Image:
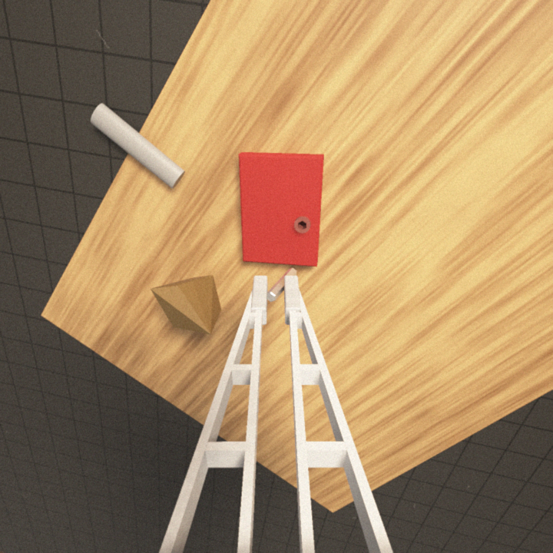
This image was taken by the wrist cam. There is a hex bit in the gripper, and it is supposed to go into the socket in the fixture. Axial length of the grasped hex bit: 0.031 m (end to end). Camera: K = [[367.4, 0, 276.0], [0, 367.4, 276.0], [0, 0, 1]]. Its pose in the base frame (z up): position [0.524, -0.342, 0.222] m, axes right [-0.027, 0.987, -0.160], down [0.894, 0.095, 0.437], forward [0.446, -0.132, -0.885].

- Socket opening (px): (302, 225)
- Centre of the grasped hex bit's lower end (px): (292, 272)
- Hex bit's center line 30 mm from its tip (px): (270, 296)
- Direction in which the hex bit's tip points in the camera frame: [0.38, -0.40, 0.83]
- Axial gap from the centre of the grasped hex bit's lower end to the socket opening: 31.0 mm
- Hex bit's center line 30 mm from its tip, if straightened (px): (285, 299)
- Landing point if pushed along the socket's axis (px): (298, 250)

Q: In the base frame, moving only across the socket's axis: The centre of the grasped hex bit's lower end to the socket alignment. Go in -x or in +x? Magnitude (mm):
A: -x, 16.3 mm

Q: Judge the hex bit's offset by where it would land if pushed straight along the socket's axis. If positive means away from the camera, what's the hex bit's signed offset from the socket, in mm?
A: +16.2 mm

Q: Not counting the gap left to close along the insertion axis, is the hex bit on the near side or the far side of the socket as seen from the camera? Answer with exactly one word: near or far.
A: far

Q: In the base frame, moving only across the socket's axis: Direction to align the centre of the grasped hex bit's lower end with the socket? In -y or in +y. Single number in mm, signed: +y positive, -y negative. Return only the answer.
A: 1.1

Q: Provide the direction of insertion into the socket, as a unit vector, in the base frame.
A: [0.00, 0.00, -1.00]

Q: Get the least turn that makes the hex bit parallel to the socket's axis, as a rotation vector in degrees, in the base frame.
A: [-13, 0, 0]
